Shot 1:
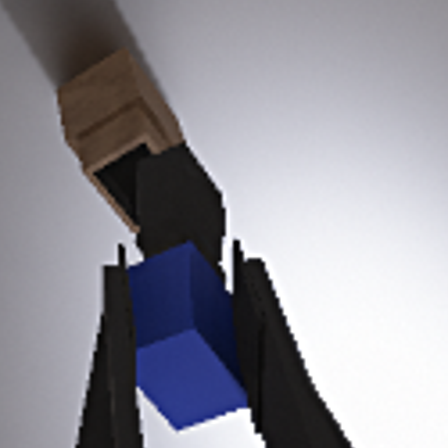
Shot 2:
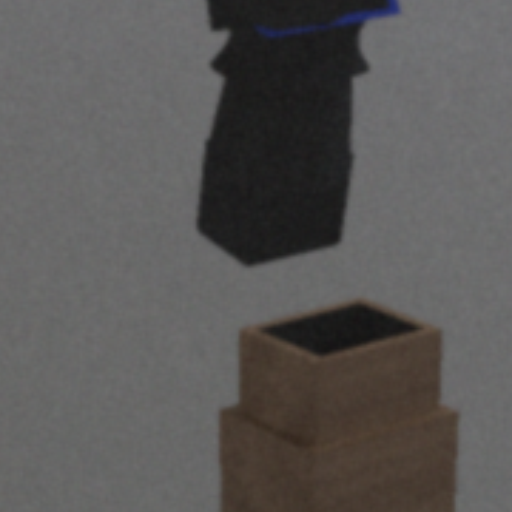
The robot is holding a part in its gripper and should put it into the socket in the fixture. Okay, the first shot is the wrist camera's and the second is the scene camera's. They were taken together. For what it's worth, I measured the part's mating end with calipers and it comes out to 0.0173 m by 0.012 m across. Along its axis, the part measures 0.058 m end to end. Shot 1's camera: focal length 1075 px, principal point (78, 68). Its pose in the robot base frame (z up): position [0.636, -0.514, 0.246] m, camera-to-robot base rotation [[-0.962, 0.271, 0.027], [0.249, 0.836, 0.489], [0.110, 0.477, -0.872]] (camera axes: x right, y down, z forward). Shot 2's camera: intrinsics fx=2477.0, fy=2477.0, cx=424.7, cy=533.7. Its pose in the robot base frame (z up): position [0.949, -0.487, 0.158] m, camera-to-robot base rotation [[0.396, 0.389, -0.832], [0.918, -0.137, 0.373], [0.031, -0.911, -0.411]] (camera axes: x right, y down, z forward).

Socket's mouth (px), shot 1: (139, 185)
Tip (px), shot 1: (180, 175)
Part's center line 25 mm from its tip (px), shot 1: (181, 253)
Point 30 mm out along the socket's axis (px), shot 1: (162, 265)
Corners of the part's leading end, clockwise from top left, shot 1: (139, 160), (184, 140), (220, 190), (175, 209)
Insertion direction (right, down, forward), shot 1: [-0.11, -0.48, 0.87]
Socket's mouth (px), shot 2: (341, 329)
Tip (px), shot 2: (268, 239)
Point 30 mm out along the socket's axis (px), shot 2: (344, 125)
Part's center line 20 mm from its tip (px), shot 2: (284, 111)
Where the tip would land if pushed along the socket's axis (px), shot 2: (267, 314)
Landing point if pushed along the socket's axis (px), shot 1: (170, 148)
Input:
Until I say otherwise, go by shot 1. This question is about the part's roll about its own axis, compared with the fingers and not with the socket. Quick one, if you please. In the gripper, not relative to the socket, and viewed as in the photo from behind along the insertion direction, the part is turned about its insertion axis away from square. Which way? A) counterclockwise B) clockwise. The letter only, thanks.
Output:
A
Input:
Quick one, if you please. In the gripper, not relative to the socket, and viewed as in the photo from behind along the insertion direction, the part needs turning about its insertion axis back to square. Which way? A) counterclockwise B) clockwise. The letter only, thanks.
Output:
B
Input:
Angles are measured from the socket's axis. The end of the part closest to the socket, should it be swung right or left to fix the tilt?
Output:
It should be swung left.
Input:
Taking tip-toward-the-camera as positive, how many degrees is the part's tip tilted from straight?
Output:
3 degrees
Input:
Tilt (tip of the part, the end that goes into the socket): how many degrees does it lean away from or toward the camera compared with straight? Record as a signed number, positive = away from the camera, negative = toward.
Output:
-3°
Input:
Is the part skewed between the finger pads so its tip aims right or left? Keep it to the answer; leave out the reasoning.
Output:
Right
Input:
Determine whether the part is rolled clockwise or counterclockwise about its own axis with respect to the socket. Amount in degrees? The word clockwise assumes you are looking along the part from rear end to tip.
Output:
1° clockwise
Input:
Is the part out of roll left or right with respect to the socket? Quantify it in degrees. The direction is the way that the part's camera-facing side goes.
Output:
1° right
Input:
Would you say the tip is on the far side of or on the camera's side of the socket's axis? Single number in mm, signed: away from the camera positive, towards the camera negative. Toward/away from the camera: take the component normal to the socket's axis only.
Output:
-8
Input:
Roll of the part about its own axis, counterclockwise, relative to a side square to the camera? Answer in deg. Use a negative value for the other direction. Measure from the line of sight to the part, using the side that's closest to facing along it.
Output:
28
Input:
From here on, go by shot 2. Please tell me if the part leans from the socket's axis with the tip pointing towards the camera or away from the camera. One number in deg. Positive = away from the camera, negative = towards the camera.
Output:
9
